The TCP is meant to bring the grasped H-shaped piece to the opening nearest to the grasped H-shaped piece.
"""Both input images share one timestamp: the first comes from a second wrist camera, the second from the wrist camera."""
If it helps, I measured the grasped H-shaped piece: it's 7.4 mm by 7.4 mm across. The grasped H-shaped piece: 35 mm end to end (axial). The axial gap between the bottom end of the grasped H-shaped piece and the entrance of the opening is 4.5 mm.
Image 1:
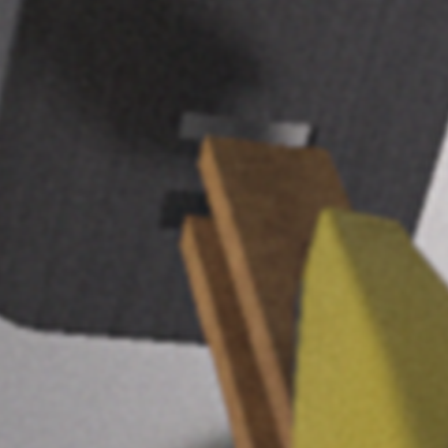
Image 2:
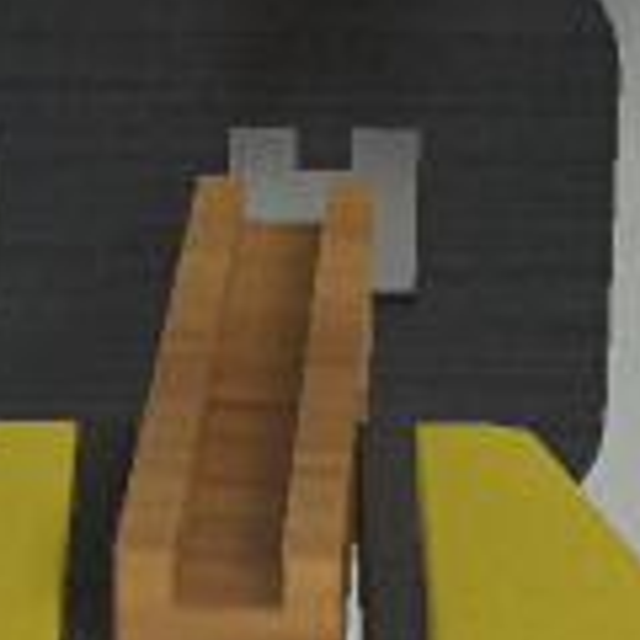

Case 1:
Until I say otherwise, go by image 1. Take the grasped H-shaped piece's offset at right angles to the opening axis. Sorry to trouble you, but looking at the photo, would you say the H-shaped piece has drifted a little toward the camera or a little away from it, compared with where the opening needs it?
toward

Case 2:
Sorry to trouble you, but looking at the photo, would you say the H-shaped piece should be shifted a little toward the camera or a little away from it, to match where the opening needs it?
away

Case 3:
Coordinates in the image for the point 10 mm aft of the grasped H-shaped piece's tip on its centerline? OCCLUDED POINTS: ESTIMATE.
x=283, y=285

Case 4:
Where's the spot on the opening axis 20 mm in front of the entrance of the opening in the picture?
x=292, y=380

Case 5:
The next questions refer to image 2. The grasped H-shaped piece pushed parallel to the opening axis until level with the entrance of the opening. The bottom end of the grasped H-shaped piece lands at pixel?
x=284, y=220

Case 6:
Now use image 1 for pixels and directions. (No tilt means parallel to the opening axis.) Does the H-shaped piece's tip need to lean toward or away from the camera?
It needs to lean toward the camera.

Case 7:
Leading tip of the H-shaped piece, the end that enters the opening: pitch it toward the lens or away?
Toward the lens

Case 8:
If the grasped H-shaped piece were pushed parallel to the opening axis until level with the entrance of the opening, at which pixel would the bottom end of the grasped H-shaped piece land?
x=242, y=154

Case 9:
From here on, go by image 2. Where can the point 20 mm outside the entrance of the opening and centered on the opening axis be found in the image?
x=333, y=407

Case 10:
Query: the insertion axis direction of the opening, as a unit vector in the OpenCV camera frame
[0.01, -0.30, 0.95]

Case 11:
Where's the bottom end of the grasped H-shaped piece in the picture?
x=285, y=257

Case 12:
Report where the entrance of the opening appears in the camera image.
x=323, y=218

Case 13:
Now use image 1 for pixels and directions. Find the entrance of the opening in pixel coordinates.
x=237, y=177

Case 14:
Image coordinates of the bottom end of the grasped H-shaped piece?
x=253, y=195

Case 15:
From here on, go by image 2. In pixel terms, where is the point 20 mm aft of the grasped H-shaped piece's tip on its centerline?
x=255, y=460
